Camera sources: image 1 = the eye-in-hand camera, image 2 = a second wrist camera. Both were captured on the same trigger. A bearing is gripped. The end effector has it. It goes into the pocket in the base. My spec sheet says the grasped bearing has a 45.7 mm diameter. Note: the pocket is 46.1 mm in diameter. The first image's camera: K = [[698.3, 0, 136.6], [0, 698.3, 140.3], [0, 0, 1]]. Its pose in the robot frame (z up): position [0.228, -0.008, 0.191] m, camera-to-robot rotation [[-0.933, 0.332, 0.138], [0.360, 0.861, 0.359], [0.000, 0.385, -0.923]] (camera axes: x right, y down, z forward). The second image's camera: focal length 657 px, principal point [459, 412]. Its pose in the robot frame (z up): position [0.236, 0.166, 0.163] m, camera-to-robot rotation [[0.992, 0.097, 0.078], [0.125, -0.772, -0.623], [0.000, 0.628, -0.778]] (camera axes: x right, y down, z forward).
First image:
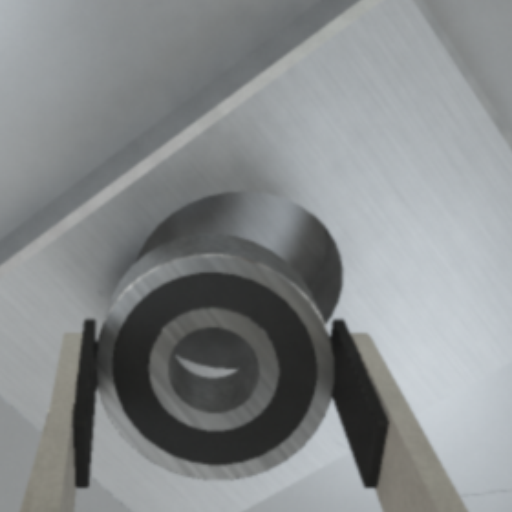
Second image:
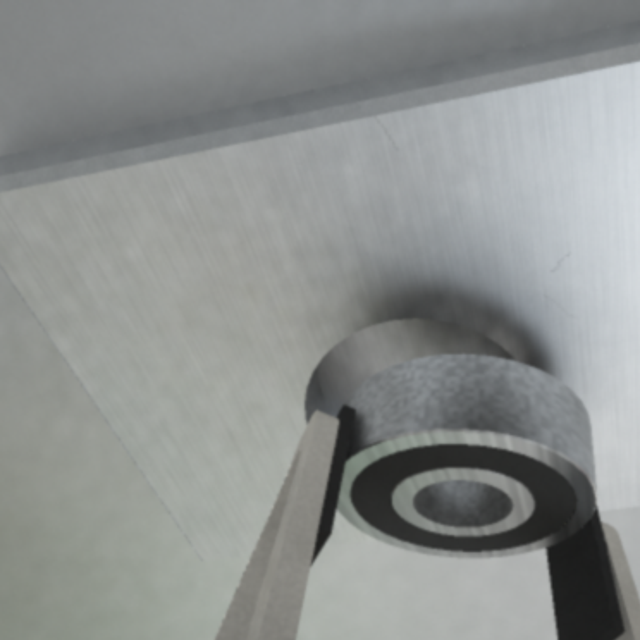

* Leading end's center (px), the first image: [211, 338]
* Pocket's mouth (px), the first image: [237, 285]
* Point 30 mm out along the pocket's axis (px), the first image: [259, 381]
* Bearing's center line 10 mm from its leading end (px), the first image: [212, 359]
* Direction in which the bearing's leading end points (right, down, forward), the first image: [0.09, -0.14, 0.99]
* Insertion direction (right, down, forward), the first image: [0.00, -0.38, 0.92]
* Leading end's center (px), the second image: [466, 435]
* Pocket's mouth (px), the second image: [421, 418]
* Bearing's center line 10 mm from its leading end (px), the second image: [463, 482]
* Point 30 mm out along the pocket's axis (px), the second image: [412, 535]
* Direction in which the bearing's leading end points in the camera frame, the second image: [0.04, -0.81, 0.58]
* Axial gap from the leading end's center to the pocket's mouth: 8.9 mm
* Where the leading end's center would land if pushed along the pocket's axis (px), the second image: [465, 405]
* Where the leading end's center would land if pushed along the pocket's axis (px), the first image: [207, 312]
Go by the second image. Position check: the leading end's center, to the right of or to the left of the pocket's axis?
Right
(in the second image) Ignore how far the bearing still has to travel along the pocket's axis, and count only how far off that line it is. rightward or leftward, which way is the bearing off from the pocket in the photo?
rightward
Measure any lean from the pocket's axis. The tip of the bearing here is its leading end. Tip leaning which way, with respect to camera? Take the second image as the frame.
Toward the camera.
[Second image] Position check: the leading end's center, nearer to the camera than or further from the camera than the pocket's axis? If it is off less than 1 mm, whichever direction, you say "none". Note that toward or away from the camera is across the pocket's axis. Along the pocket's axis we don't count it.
Nearer
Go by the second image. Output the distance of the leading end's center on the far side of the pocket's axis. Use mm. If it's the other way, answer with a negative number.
-3.8
